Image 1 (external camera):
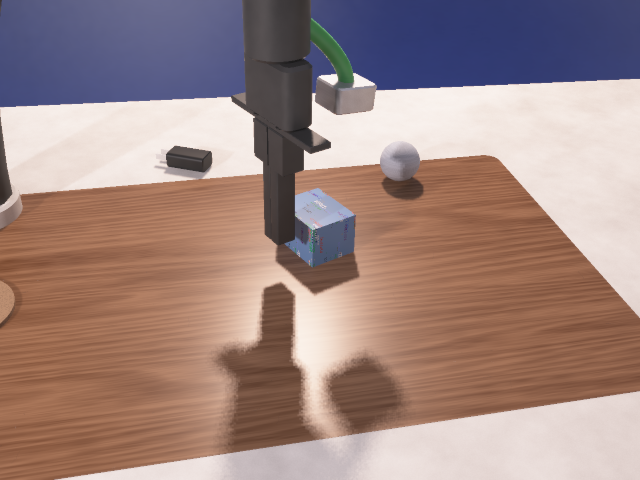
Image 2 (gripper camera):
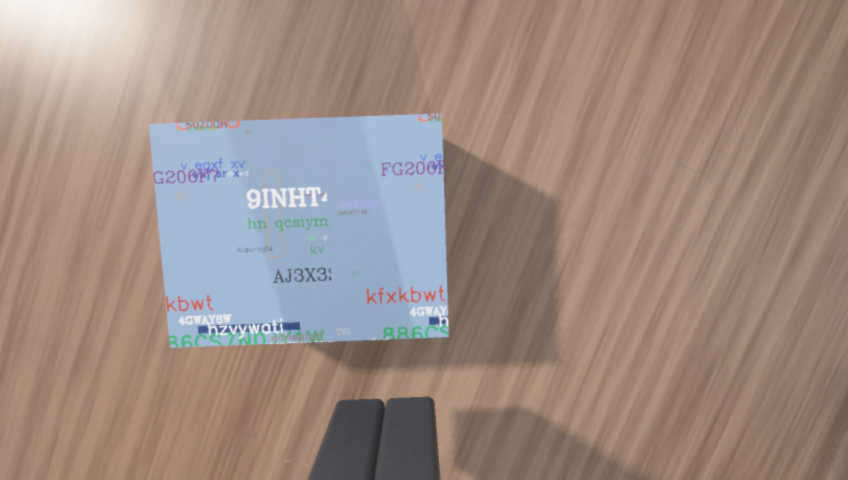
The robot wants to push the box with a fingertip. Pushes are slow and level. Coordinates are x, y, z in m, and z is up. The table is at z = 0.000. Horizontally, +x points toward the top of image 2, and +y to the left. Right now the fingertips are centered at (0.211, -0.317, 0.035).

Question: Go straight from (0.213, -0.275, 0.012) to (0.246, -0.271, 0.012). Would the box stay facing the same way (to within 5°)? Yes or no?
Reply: No
